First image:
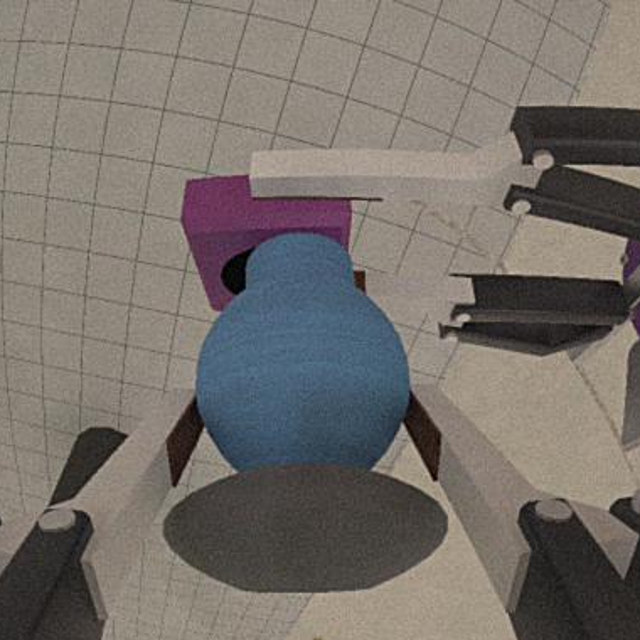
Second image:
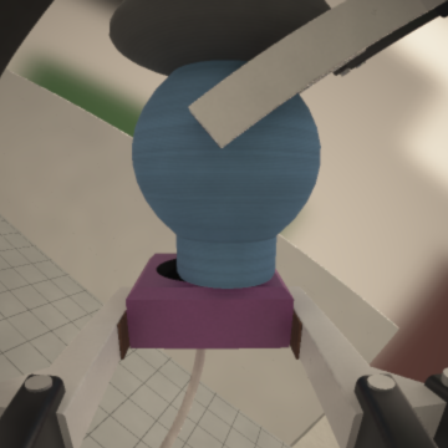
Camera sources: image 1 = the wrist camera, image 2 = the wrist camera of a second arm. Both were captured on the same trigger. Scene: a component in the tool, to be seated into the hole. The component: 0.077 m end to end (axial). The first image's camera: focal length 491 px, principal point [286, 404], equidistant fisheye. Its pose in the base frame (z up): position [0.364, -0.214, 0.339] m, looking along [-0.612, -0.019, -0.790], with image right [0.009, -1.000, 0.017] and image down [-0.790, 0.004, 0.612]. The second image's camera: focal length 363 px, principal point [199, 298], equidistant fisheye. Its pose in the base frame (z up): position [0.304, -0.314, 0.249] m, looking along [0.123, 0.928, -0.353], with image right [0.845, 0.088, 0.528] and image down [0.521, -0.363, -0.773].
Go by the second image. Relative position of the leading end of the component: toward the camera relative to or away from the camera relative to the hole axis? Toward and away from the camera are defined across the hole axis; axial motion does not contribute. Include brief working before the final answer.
The second image: tip at [226, 272], hole at [203, 267]
The first image: tip at [299, 264], hole at [272, 277]
Let g be the gap along the axis, d the offset away from the second image's camera, and s the offset to the right in the second image
s ≈ 6.4 mm
In the second image it looks -1.5 mm out along the axis: 0.96 g + 0.28 d - 0.01 s = -1.5
In the first image it looks 6.6 mm across the axis (right is positive): -1.0 d - 0.06 s = 6.6
Solving: g = 0.5 mm, d = -7.0 mm
Answer: Toward
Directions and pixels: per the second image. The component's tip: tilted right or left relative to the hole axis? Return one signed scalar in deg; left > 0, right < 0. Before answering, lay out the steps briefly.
Tip at [226, 272]
50 mm back along its center line: [225, 84]
If it were straight, that would be at [225, 84]
The difference has a component of 0.0 px left
At about 3.99 px/mm, that's 0.0 / 3.99 = 0.0 mm
Its tail end leans asin(0.0 / 50) = 0° that way
Answer: 0
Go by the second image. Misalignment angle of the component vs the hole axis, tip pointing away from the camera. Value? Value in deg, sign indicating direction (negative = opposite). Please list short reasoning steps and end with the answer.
If it were straight, the component would be seen about 73° from end-on
It's seen about 73° from end-on
Its tail end leans 73 - 73 = 0°
Answer: 0
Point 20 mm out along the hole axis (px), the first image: [272, 345]
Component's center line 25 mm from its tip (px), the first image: [302, 353]
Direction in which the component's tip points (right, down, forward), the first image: [-0.01, -0.94, 0.33]
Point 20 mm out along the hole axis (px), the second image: [202, 198]
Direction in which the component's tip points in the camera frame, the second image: [0.01, 0.93, 0.36]
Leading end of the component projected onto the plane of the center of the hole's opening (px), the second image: [226, 274]
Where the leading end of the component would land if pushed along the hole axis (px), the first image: [299, 262]
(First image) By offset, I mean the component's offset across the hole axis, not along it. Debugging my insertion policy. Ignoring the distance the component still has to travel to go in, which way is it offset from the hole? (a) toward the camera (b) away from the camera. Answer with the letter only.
a
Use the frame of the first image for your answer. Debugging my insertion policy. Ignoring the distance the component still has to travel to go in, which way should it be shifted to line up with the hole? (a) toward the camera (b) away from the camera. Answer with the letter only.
b
